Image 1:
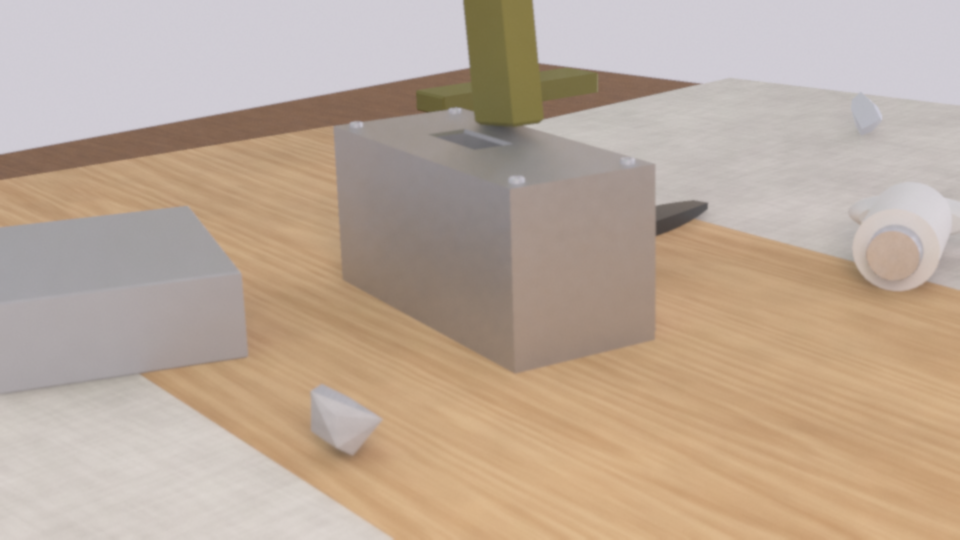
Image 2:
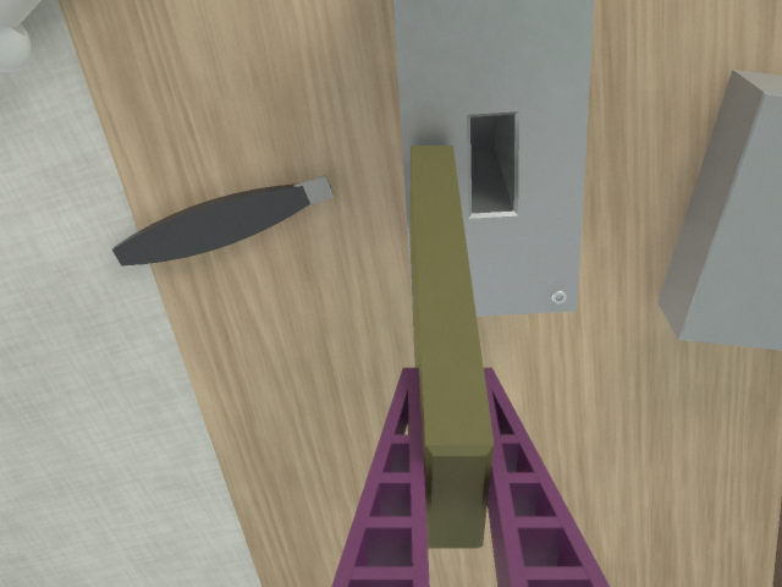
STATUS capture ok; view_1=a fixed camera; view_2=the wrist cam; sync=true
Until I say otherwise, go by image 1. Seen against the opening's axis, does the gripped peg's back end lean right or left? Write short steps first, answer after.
Tip at x=509, y=124
30 mm back along its center line: x=499, y=26
If it were straight, that would be at x=506, y=27
The difference has a component of 6.6 px left
At about 3.27 px/mm, that's 6.6 / 3.27 = 2.0 mm
Its back end leans asin(2.0 / 30) = 4° that way, so its tip points right
Final answer: left
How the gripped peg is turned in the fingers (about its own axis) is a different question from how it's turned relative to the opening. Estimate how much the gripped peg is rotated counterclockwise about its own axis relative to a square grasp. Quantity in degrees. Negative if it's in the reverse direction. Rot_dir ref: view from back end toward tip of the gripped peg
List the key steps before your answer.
Across its tip, its midline runs from x=497, y=125 to x=520, y=122
Square in the fingers, that would run from x=497, y=125 to x=520, y=122
So it's rolled about 0°
Final answer: 0
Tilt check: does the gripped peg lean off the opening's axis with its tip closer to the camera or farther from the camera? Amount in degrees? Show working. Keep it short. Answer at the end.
If it were straight, the gripped peg would be seen about 79° from end-on
It's seen about 85° from end-on
Its back end leans 85 - 79 = 6° farther from the camera, so its tip points closer to the camera
Final answer: closer, 6 degrees
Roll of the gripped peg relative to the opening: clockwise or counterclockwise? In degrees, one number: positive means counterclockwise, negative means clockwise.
-4
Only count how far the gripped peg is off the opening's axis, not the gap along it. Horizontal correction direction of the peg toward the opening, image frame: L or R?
L
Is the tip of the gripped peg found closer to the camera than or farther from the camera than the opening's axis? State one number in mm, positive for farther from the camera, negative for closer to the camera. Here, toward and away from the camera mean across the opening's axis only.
12.1
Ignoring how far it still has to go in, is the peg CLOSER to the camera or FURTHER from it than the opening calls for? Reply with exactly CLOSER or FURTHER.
FURTHER
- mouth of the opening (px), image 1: x=469, y=139
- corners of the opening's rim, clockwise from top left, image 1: x=431, y=134, x=463, y=129, x=508, y=143, x=475, y=148
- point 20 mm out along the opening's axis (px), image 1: x=467, y=73
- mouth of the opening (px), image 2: x=493, y=166
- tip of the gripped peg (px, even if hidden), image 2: x=430, y=188
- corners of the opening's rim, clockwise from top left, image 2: x=470, y=118, x=515, y=115, x=514, y=212, x=472, y=215
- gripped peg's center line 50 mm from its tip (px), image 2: x=440, y=306
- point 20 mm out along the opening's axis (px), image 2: x=501, y=197
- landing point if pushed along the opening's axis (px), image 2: x=430, y=185
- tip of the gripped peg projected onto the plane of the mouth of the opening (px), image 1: x=509, y=129
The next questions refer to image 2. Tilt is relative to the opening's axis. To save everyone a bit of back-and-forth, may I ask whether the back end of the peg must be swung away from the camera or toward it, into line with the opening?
Toward
